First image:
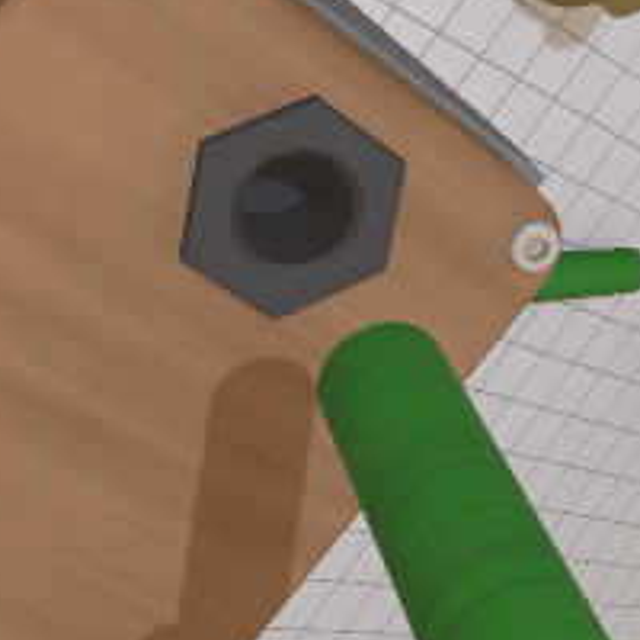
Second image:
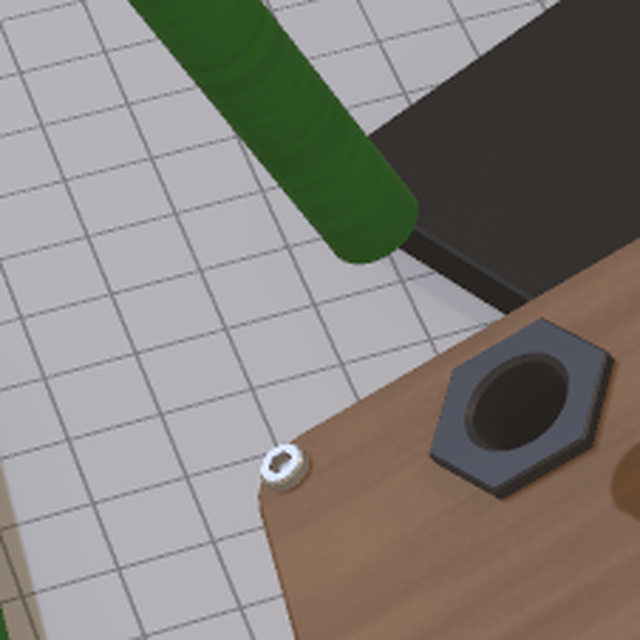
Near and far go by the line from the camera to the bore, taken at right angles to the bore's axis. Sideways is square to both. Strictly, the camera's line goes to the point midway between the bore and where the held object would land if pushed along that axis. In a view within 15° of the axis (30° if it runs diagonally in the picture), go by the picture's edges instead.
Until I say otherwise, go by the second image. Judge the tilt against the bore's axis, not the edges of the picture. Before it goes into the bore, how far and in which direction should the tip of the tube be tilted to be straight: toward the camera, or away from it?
2.8° toward the camera

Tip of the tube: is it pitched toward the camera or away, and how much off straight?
Away, 2.8°

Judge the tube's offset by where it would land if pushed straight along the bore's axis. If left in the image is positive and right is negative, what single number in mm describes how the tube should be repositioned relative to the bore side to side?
+1.1 mm

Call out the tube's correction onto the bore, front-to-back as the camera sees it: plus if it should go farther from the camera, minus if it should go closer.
+1.7 mm

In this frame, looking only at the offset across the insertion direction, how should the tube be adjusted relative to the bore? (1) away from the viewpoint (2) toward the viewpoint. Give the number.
1

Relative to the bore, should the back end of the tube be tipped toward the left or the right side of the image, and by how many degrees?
Toward the left side, 1.6 degrees
